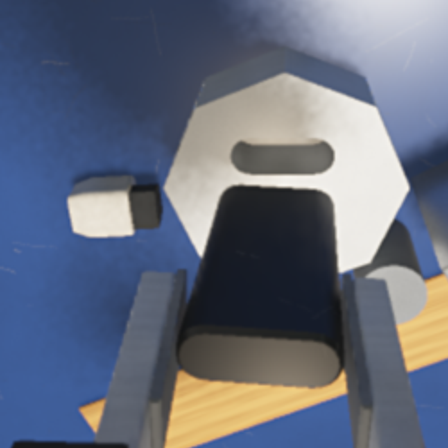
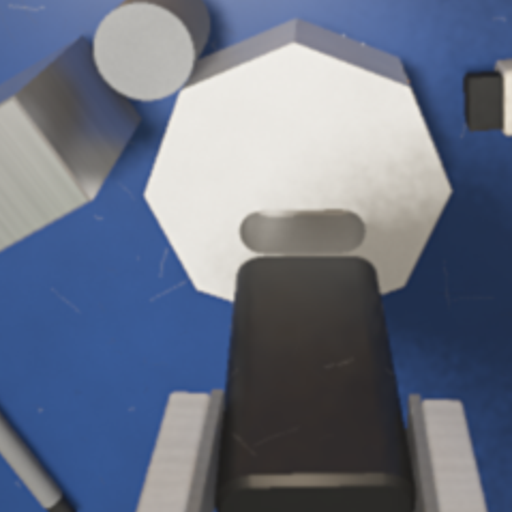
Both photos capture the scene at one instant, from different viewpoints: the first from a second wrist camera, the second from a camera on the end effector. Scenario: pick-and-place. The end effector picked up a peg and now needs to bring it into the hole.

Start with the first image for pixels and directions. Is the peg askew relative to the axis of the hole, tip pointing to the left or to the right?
right
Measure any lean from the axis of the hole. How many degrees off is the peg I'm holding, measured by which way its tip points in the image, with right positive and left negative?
2.4°
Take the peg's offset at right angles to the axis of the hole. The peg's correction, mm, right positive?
1.5 mm
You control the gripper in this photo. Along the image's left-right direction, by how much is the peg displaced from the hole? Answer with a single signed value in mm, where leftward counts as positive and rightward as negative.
+1.5 mm
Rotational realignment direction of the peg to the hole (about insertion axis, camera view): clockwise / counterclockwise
counterclockwise
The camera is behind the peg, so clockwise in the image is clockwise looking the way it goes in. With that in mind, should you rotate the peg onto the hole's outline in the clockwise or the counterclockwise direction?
Rotate it in the counterclockwise direction.
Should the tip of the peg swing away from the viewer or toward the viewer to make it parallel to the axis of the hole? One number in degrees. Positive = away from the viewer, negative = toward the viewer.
-3.9
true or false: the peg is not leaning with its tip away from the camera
false
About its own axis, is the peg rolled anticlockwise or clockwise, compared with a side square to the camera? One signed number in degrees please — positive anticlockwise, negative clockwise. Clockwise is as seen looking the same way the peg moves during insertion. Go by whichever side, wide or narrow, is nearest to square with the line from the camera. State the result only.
4.2
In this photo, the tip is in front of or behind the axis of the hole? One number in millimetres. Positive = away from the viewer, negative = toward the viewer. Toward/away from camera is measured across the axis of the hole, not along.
2.1
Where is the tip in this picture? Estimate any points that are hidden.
(276, 204)
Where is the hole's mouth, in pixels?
(282, 156)
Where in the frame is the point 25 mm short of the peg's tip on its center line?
(271, 251)
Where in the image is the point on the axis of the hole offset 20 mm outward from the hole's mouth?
(282, 188)
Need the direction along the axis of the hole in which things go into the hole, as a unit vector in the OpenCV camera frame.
[0.02, -0.32, 0.95]
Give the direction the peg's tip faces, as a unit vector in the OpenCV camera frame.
[0.07, -0.25, 0.97]
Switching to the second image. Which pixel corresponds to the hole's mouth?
(302, 231)
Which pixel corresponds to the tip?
(306, 275)
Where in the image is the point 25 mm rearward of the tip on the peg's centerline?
(309, 347)
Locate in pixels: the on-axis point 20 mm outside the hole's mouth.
(300, 271)
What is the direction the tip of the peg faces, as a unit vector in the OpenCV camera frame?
[-0.04, -0.42, 0.91]
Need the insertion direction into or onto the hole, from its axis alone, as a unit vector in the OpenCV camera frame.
[0.00, -0.36, 0.93]
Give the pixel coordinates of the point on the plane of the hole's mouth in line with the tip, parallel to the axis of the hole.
(308, 225)
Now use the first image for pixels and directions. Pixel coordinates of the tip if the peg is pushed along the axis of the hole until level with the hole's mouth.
(277, 162)
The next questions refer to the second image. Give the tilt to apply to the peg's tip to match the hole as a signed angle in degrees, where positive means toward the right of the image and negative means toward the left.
+2.5°
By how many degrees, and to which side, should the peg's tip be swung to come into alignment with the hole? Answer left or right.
2.5 degrees, right
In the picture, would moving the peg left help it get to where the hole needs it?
Yes
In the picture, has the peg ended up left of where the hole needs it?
No
